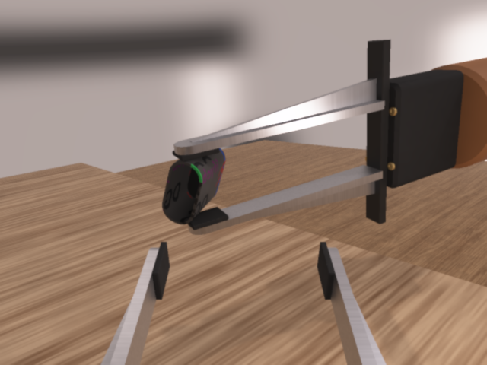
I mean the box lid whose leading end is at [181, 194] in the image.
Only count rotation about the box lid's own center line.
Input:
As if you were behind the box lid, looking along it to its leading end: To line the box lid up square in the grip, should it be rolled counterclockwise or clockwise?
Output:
Clockwise

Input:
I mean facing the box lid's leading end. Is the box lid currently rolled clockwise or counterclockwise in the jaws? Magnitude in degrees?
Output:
Clockwise, 23 degrees

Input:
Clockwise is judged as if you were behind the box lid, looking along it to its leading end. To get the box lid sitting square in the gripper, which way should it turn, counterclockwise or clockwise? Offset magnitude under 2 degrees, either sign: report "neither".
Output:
Clockwise
